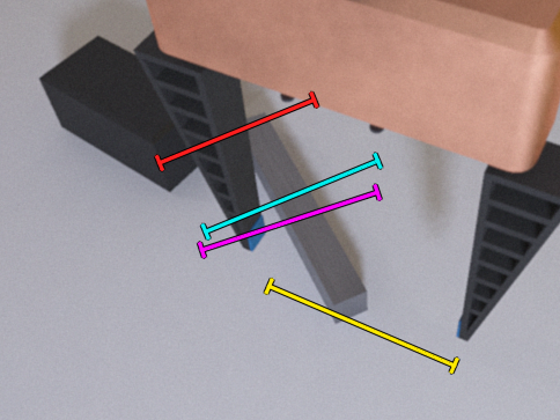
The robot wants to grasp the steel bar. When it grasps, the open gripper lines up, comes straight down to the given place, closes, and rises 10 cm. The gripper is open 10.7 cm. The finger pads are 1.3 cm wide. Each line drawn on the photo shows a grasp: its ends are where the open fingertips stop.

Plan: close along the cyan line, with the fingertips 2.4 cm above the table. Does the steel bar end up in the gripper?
No.
